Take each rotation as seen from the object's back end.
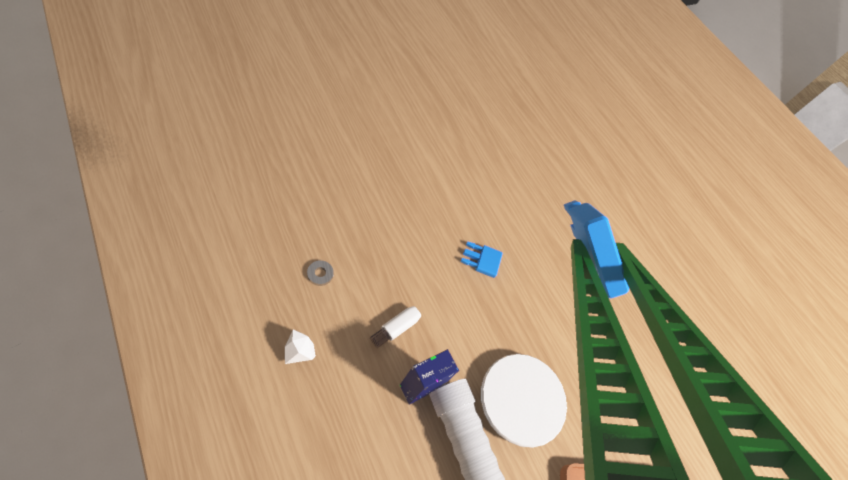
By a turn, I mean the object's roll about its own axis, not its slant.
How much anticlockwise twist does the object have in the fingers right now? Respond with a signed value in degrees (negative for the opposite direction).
26
